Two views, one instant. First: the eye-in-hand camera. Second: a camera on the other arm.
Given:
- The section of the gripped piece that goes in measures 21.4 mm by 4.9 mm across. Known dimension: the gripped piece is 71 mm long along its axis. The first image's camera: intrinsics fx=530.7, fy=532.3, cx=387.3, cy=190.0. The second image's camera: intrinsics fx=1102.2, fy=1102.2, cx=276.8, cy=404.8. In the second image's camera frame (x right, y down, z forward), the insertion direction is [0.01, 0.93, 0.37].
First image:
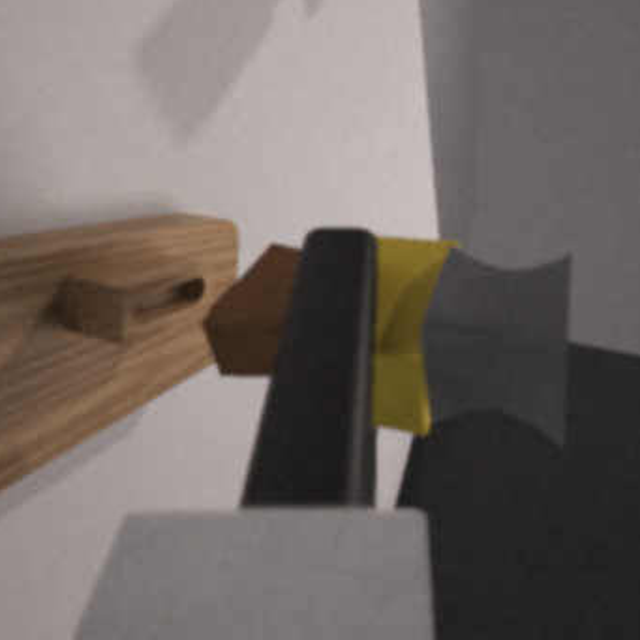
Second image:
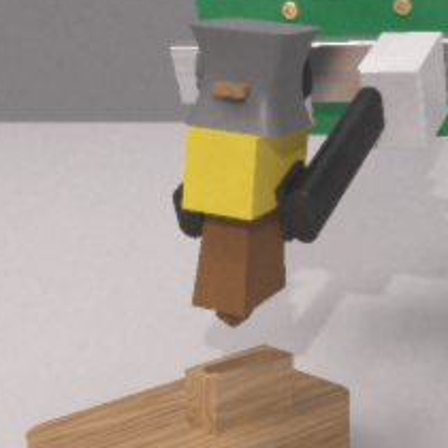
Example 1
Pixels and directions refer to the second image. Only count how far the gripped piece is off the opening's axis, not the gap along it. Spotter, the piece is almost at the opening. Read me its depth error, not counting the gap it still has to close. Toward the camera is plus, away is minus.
+2 mm

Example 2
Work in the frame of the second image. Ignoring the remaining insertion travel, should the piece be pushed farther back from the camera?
Yes.

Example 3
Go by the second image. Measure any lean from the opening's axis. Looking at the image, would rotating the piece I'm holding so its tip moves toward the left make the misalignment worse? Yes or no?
Yes

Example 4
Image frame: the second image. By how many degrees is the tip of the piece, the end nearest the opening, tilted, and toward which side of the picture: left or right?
5° to the left

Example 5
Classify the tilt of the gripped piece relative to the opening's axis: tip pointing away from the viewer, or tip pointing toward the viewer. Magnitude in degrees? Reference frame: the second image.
2° away

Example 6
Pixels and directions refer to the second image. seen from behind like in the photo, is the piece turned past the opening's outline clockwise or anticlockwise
anticlockwise

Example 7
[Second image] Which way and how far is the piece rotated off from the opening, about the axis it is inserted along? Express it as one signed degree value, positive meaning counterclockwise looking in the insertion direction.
+24°

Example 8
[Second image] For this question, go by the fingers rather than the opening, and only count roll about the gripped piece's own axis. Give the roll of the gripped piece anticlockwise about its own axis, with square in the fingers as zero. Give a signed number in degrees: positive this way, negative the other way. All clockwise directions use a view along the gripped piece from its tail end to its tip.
0
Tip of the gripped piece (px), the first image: (221, 301)
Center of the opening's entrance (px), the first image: (172, 299)
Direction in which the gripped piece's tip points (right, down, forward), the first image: [-0.94, -0.04, 0.33]
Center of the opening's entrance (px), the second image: (240, 361)
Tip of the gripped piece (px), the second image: (238, 321)
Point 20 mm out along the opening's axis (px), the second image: (238, 286)
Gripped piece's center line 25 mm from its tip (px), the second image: (244, 225)
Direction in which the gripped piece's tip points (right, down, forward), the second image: [-0.07, 0.91, 0.41]
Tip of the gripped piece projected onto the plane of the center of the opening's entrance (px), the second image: (239, 364)
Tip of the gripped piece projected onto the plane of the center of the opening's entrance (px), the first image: (177, 292)

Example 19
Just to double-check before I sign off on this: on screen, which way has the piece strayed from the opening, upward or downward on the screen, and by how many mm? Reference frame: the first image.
Upward, 2 mm

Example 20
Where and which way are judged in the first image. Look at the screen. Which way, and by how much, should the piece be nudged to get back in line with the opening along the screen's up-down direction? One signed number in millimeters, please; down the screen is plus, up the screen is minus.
+2 mm

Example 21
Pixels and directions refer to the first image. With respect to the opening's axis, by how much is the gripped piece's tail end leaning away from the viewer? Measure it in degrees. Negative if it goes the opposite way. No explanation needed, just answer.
-4
